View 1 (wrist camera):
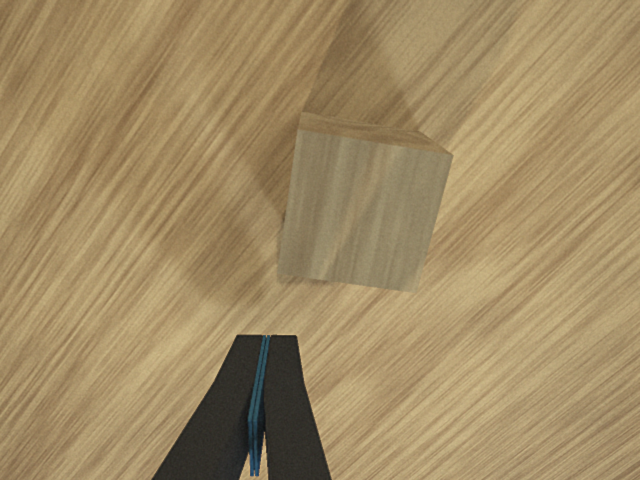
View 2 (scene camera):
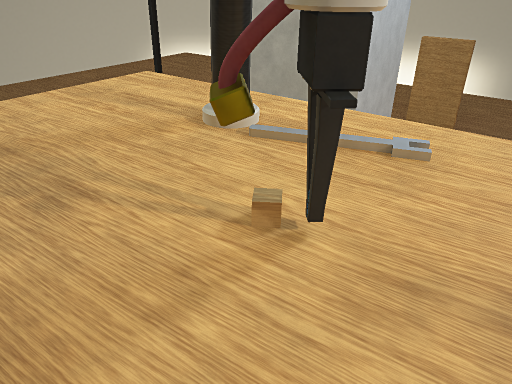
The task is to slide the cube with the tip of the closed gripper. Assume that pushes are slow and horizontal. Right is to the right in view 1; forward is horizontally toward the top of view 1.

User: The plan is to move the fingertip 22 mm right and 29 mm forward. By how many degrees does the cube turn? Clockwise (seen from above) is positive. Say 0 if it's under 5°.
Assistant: -8

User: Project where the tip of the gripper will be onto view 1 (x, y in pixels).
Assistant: (362, 245)

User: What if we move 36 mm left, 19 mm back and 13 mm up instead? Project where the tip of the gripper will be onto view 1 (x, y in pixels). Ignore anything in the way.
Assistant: (103, 465)

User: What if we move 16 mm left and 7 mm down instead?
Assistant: (204, 342)
